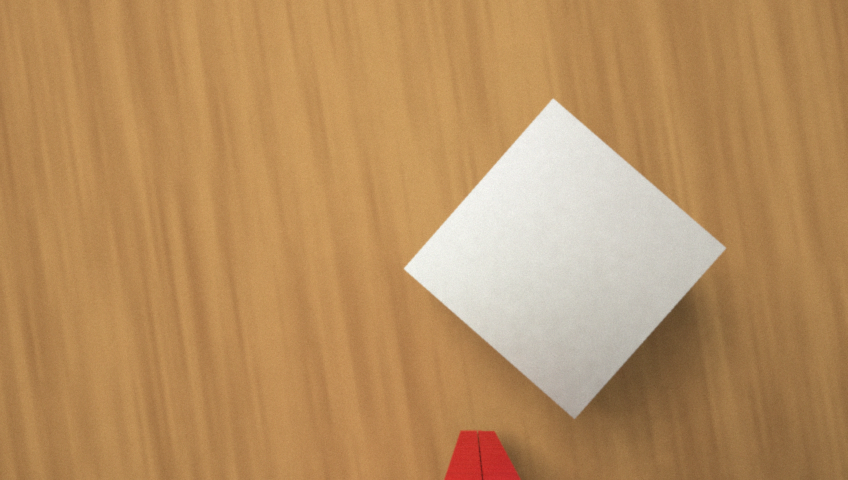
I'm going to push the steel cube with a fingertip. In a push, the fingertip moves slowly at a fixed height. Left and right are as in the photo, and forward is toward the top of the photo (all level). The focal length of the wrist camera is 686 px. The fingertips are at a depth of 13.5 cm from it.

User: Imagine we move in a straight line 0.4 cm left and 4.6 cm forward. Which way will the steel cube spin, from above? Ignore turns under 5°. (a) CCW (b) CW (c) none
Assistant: b

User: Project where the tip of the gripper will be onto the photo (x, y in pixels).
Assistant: (454, 228)

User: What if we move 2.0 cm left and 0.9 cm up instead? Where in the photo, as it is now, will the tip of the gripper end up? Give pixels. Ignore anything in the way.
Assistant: (367, 475)
